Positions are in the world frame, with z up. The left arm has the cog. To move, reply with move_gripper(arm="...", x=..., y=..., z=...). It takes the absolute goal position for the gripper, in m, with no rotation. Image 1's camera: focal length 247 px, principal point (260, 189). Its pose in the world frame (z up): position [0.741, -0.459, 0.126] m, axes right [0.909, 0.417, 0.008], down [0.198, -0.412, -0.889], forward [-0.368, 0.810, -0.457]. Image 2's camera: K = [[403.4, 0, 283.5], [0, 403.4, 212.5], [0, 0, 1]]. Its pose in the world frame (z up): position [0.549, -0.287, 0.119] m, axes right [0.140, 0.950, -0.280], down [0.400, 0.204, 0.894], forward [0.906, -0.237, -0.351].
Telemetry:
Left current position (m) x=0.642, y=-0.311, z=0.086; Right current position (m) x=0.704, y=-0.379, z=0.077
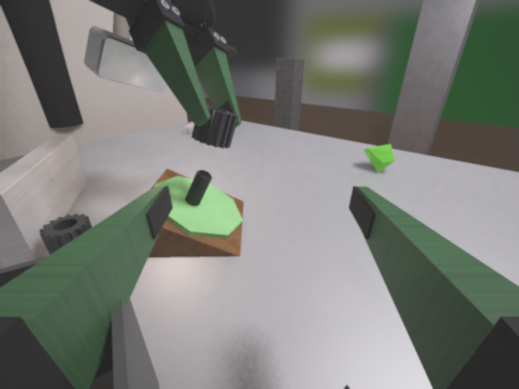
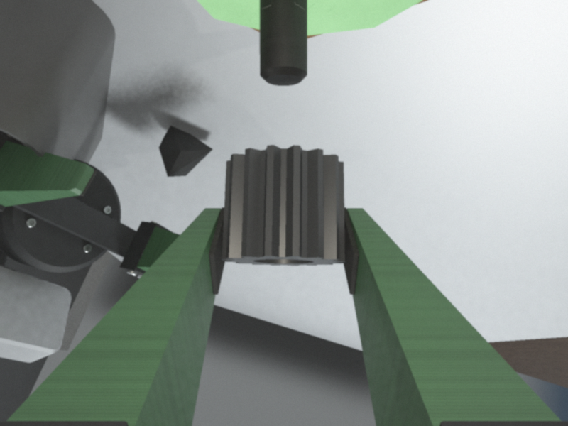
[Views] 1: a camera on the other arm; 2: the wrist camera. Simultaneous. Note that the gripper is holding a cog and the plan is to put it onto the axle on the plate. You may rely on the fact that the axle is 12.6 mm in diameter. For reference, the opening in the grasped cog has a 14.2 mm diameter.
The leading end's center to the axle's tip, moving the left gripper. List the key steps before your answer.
Now at x=0.642, y=-0.311, z=0.086
Move by x=-0.003, y=-0.007, z=-0.023
x: 0.642 - 0.003 = 0.639
y: -0.311 - 0.007 = -0.318
z: 0.086 - 0.023 = 0.063
Answer: move_gripper(arm="left", x=0.639, y=-0.318, z=0.063)
